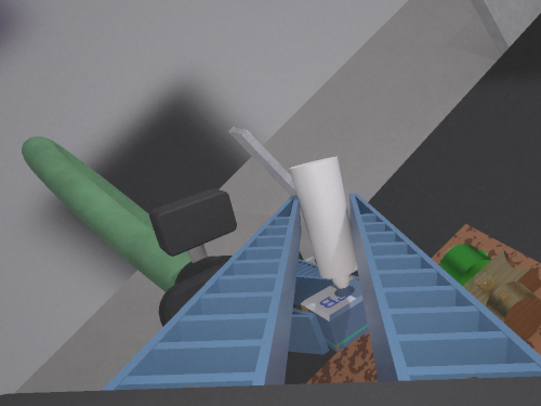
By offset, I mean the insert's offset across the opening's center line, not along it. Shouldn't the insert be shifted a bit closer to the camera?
No

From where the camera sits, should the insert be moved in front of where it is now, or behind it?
behind

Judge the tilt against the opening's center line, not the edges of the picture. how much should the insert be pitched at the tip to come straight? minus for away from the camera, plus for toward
-7°

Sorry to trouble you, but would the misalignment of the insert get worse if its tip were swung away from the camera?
No

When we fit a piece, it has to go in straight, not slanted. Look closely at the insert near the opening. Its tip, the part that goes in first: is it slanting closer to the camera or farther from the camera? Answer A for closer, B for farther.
A
